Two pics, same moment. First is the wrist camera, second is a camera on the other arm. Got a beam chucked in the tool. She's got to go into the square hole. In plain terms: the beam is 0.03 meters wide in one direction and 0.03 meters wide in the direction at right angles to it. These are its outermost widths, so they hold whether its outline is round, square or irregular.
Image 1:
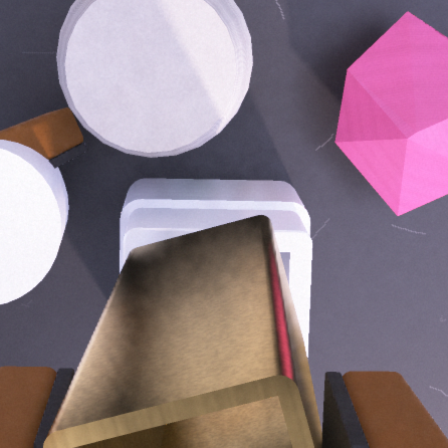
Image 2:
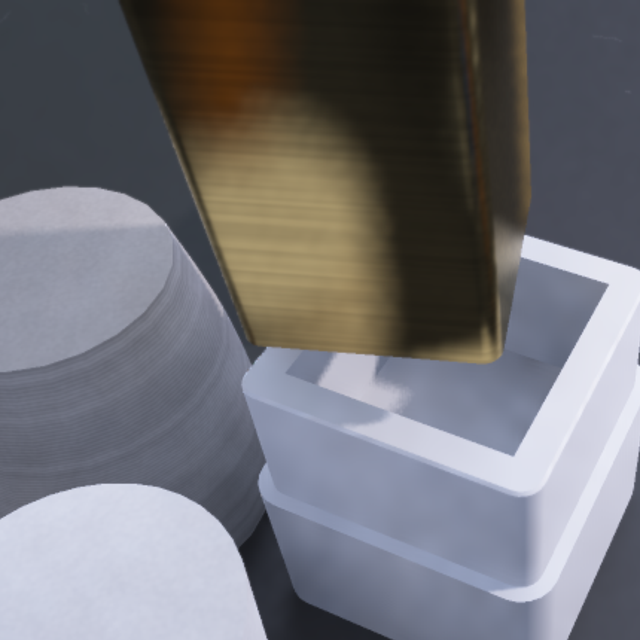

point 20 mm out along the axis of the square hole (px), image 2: (444, 205)
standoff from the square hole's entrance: 9.2 mm

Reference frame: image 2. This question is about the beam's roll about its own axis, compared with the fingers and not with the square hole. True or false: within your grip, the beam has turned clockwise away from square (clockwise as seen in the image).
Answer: False
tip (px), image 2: (396, 259)
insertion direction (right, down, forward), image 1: [-0.03, -0.17, 0.98]

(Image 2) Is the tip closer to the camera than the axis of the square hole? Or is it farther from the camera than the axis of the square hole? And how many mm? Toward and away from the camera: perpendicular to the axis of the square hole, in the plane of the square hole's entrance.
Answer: farther, 3.5 mm
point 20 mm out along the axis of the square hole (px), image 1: (218, 353)
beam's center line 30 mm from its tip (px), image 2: (356, 45)
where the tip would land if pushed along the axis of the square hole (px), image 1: (215, 288)
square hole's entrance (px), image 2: (453, 326)
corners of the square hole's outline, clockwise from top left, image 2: (405, 221), (609, 284), (513, 456), (284, 373)
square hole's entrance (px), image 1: (216, 320)

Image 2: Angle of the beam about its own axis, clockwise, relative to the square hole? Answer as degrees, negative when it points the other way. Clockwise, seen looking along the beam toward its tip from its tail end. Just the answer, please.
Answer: -17
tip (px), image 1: (216, 301)
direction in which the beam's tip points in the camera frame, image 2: [0.02, 0.63, 0.78]
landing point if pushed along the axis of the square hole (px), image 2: (403, 312)
